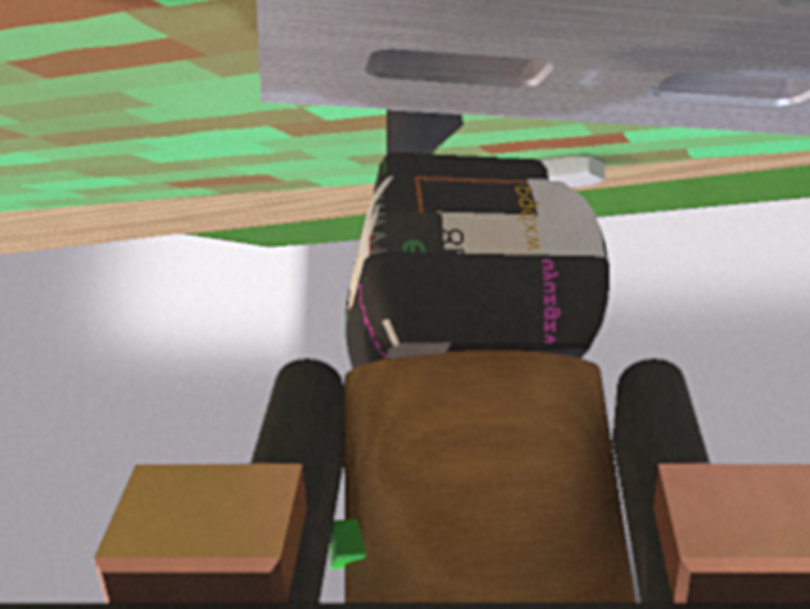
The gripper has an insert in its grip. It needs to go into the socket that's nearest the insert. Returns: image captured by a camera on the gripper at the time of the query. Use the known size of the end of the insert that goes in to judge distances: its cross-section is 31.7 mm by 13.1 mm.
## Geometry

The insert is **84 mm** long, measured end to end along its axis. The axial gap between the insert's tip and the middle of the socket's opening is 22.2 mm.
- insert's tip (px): (460, 172)
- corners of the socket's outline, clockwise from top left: (376, 49), (553, 62), (531, 87), (367, 75)
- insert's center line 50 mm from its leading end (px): (481, 445)
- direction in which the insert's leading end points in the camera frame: [-0.08, -0.84, 0.54]
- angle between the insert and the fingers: 32 degrees
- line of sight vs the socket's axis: 71 degrees
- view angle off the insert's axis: 60 degrees
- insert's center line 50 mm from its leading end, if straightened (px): (458, 453)
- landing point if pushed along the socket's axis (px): (460, 60)
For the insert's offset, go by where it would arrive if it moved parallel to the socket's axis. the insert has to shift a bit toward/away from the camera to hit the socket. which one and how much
away, 5.3 mm
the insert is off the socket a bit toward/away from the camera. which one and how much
toward, 5.3 mm
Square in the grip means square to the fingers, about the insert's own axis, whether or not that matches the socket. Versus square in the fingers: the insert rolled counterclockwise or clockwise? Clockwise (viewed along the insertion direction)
clockwise
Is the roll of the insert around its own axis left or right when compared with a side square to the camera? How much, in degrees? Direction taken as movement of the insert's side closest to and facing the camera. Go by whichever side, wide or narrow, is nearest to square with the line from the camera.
right, 14 degrees
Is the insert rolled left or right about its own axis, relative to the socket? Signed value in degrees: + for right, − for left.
1
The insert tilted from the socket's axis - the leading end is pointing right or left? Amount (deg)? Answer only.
left, 4 degrees
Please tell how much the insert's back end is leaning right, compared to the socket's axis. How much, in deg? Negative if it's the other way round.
4
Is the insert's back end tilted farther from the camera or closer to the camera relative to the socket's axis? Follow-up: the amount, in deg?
closer, 17 degrees
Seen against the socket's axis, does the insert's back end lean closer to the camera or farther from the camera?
closer
